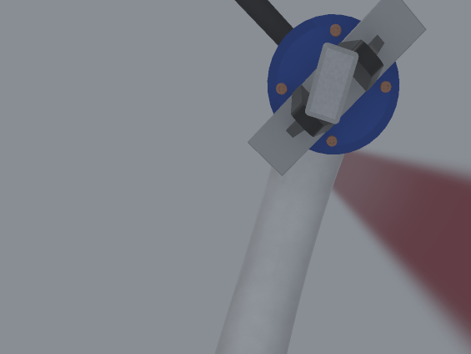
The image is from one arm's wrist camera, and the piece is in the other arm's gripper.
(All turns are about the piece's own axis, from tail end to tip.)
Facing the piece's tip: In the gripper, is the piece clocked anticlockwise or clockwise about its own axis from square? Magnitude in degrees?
28 deg anticlockwise

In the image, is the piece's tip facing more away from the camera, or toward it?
toward
